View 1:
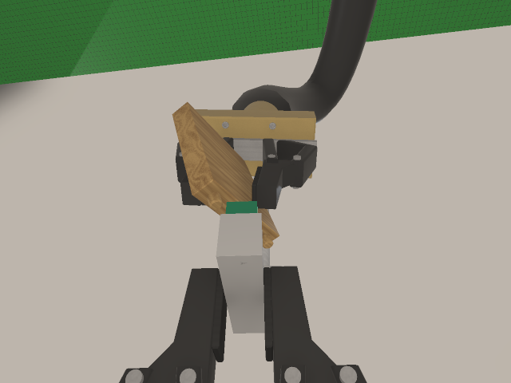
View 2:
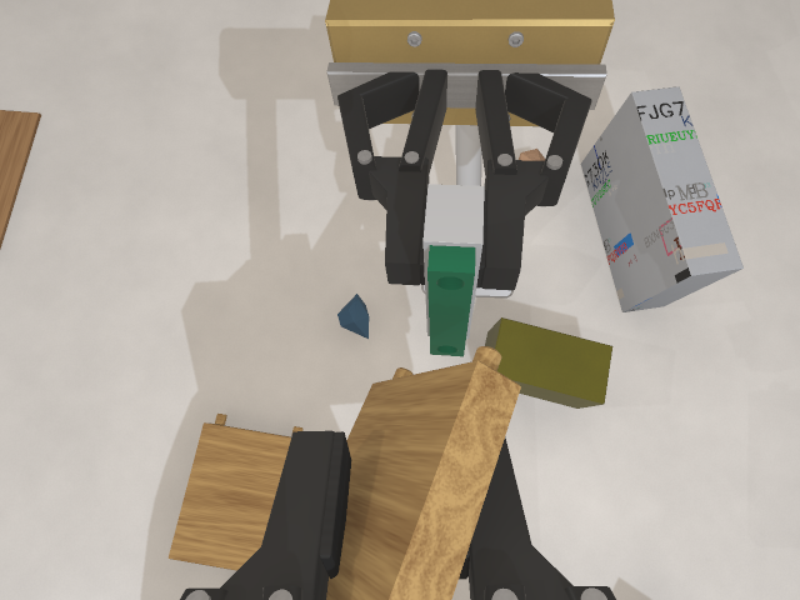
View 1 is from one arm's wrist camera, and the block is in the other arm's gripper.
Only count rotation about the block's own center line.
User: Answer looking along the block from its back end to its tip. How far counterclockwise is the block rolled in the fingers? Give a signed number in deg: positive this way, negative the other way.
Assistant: -31
